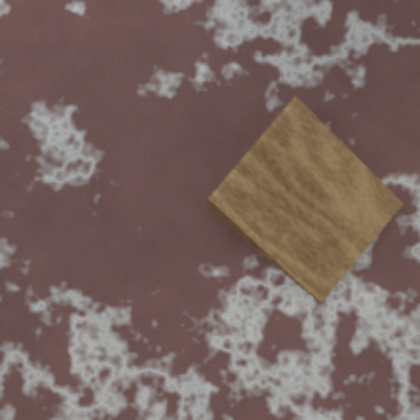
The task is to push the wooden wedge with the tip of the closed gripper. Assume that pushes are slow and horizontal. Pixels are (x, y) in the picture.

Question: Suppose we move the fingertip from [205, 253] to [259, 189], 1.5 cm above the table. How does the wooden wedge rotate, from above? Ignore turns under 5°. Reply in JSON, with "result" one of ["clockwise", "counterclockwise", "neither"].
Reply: {"result": "clockwise"}
